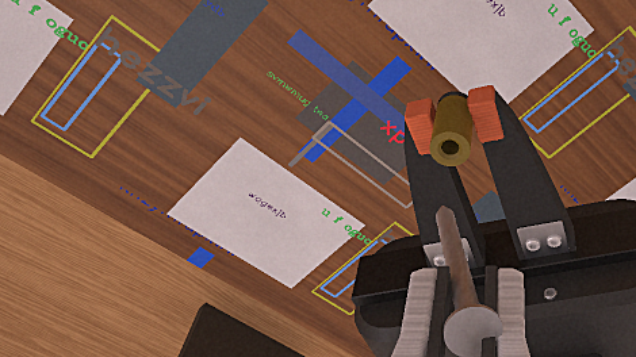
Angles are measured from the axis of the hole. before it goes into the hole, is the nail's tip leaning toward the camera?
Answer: no
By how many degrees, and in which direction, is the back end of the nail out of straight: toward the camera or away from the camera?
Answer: 18°, toward the camera
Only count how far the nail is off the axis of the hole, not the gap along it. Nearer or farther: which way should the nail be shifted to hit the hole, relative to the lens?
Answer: Nearer
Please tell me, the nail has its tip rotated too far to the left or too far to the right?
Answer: Too far to the left.
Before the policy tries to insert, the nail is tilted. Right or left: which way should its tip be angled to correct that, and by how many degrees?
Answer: Right, 8 degrees
